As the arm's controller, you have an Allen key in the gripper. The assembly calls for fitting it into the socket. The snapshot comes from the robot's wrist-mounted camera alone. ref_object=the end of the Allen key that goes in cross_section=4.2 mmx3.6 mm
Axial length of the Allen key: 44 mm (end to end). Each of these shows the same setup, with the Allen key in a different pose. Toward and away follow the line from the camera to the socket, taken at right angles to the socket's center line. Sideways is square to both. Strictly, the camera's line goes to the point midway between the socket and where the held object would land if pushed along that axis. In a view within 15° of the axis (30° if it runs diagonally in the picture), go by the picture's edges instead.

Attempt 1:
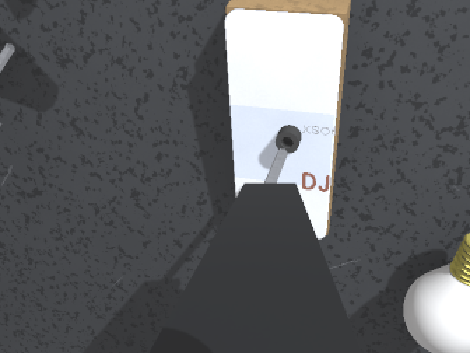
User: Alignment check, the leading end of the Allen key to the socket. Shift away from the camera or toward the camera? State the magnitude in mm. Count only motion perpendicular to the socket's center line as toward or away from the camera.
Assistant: 0.0 mm
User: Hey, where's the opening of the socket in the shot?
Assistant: (287, 142)
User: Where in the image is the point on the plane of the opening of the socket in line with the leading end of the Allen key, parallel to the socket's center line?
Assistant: (287, 142)

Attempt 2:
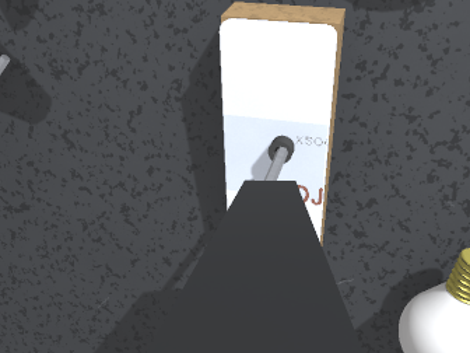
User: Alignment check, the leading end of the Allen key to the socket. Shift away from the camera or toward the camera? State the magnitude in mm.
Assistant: away, 3.0 mm
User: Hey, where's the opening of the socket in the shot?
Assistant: (279, 153)
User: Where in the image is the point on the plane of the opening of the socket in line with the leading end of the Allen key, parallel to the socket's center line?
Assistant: (284, 147)

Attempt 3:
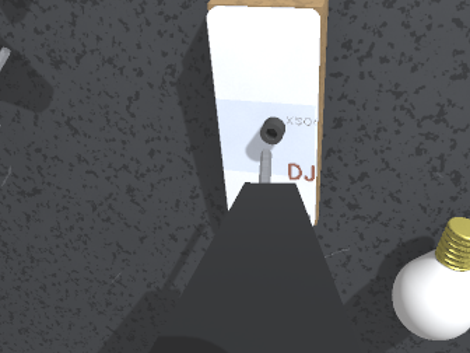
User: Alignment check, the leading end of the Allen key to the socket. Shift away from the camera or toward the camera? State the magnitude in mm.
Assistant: away, 0.7 mm
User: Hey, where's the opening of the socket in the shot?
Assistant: (271, 134)
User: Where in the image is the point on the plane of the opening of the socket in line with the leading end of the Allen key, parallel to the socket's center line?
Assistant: (275, 134)

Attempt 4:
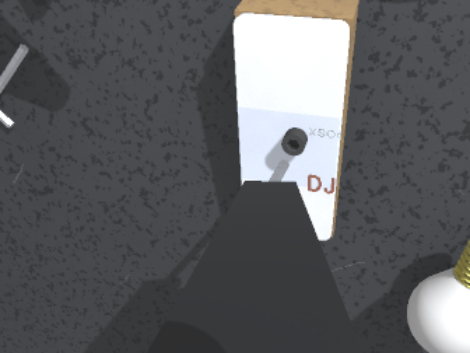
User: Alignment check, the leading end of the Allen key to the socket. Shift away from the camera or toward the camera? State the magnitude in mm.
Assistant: toward, 3.1 mm
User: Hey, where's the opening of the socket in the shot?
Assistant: (293, 145)
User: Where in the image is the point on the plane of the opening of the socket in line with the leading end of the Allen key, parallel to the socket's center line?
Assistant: (290, 151)

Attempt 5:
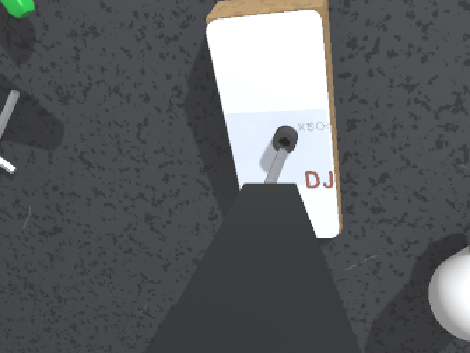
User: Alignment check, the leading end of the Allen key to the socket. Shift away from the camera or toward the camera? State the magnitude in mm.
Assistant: away, 0.4 mm
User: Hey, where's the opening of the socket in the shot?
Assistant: (283, 143)
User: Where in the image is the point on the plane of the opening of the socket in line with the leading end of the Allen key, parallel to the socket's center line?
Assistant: (286, 143)

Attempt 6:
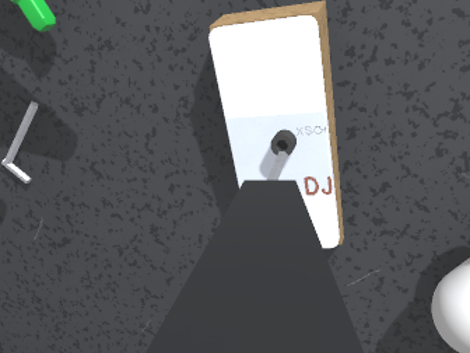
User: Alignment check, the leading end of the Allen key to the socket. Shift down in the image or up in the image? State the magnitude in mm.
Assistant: down, 0.3 mm
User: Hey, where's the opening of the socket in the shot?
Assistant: (281, 146)
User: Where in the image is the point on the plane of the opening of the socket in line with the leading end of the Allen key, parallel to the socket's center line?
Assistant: (288, 146)
